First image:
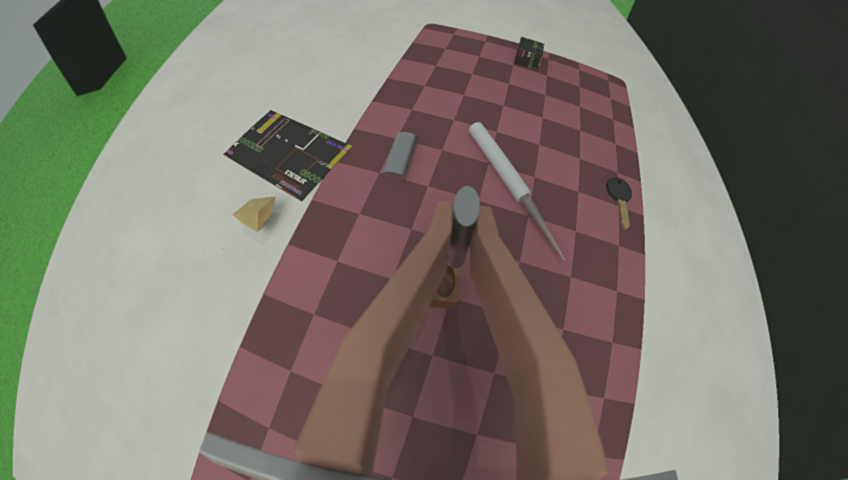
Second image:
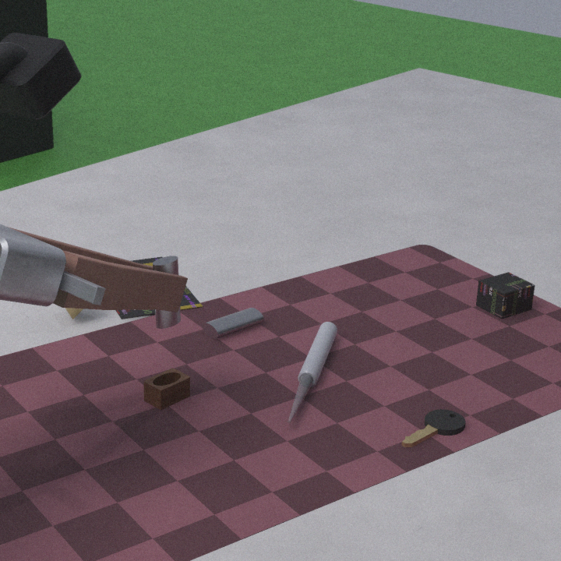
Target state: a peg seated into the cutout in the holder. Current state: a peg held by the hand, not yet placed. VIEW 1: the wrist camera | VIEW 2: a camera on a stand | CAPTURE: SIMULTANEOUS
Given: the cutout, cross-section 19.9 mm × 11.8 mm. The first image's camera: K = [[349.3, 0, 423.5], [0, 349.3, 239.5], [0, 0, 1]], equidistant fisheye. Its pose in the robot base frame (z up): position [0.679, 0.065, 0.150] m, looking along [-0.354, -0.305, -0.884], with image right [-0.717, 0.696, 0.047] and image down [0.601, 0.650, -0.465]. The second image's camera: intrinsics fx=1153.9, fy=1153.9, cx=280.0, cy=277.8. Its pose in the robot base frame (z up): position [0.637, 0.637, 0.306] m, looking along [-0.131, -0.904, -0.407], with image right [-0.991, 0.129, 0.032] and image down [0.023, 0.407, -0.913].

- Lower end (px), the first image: [456, 251]
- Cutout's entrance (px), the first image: [445, 280]
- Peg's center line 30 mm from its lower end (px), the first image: [464, 218]
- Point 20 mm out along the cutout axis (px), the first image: [449, 266]
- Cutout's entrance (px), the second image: [166, 379]
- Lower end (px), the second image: [168, 323]
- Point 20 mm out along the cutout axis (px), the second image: [166, 349]
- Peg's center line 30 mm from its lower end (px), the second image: [166, 276]
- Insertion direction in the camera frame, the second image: [-0.03, 0.91, 0.41]
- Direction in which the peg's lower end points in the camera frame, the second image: [0.01, 0.92, 0.40]
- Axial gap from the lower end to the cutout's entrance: 37.6 mm
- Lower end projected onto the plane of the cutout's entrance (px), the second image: [168, 379]
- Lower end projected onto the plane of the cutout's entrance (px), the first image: [448, 280]

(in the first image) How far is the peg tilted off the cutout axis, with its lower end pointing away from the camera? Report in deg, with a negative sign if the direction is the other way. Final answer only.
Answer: 1

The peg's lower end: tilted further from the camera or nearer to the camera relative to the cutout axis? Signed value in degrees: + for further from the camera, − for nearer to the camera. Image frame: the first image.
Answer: 1

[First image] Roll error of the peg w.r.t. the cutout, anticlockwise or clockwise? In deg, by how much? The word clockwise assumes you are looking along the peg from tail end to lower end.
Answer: 0°

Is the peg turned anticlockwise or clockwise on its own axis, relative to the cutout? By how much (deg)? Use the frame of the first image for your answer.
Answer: 0°

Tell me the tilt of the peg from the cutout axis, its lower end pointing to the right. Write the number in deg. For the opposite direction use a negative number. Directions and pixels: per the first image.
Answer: 2

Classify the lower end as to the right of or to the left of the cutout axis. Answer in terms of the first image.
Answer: Right

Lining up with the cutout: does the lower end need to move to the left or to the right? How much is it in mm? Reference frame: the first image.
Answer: Left, 1.5 mm
